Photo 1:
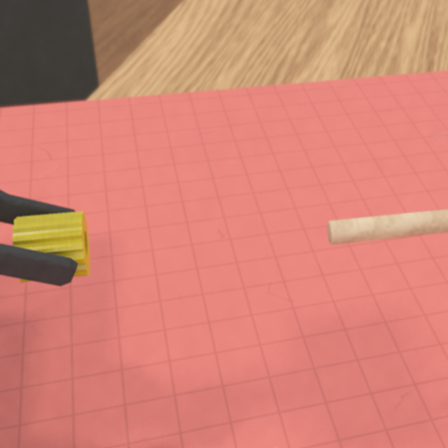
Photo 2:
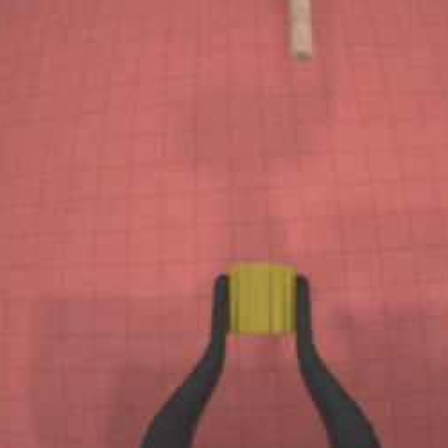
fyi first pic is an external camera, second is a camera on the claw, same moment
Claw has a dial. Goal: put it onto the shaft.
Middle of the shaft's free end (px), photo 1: (329, 233)
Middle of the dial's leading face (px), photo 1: (86, 243)
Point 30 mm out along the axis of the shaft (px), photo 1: (210, 245)
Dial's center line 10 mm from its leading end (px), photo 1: (43, 247)
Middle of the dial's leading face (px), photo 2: (261, 269)
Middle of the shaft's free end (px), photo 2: (302, 56)
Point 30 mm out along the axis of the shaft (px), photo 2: (305, 150)
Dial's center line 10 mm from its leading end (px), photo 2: (261, 310)
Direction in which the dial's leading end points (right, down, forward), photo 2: [0.00, -0.96, 0.29]
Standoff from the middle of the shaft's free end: 60.0 mm
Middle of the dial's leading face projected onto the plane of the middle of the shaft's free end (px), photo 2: (263, 64)
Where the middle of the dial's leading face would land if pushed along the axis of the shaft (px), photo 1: (320, 220)

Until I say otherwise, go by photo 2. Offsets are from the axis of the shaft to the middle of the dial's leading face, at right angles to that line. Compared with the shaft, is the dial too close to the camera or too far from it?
Too far

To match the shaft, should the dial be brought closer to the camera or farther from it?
Closer

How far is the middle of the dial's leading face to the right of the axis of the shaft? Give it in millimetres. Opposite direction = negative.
-11.2

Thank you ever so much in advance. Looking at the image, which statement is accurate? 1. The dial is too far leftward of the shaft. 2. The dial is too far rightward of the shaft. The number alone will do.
1

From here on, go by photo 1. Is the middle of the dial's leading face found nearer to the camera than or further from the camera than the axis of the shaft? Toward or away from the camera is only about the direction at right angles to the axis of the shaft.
Further

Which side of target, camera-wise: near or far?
Far.
